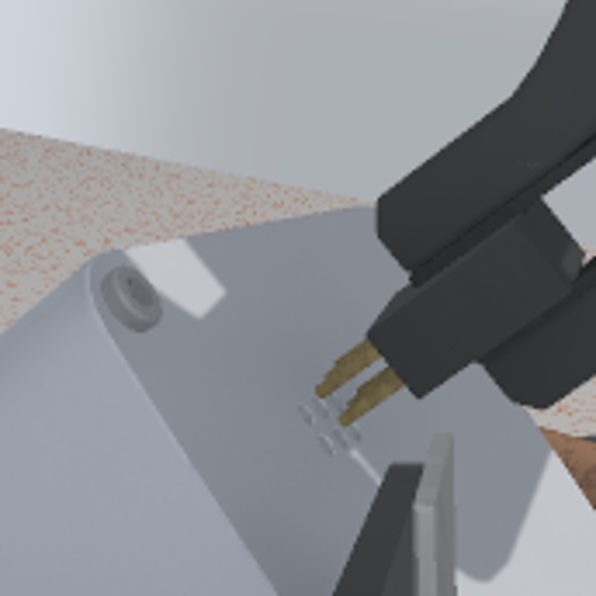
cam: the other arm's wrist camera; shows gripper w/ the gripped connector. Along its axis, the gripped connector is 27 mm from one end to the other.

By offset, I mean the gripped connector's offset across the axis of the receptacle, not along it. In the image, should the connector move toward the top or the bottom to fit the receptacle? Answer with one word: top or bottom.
bottom

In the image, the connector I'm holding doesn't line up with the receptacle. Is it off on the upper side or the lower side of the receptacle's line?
upper

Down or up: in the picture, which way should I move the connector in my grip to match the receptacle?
down

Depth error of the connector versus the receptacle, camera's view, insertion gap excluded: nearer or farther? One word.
farther

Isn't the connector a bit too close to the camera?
No

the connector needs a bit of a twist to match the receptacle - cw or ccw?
cw

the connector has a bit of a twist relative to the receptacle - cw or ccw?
ccw
